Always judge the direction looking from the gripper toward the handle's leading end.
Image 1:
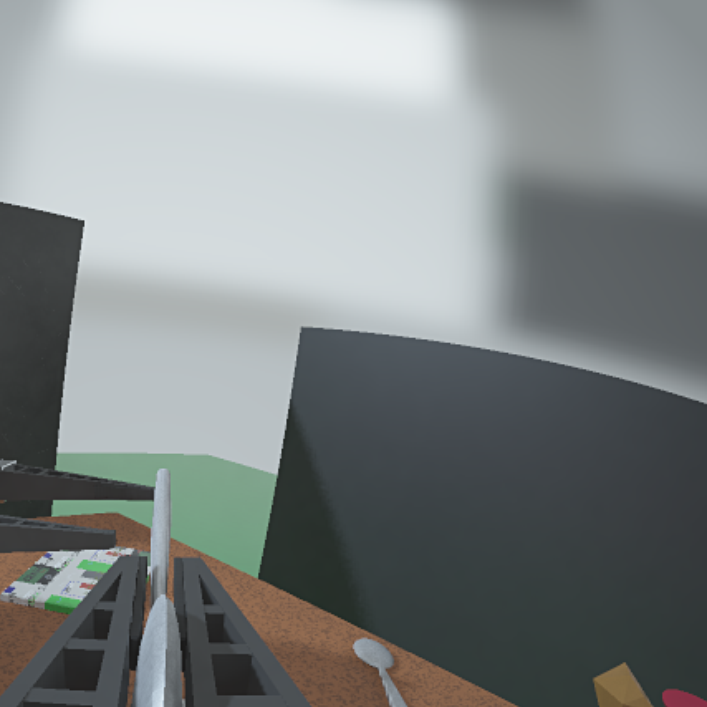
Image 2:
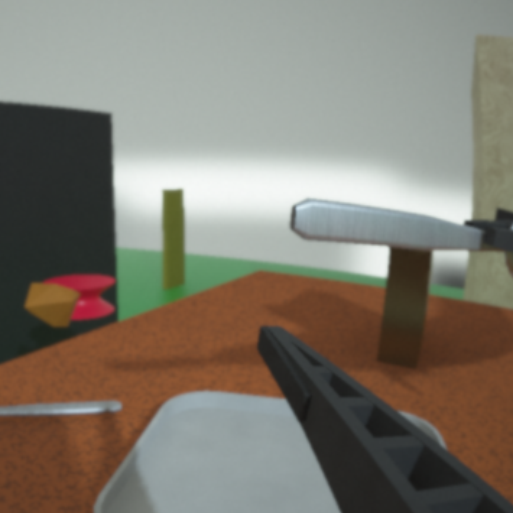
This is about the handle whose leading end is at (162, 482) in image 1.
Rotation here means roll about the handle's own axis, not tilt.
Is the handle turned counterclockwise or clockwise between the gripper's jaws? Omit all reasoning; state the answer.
Clockwise
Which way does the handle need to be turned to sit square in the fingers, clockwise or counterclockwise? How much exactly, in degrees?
Counterclockwise, 4 deg
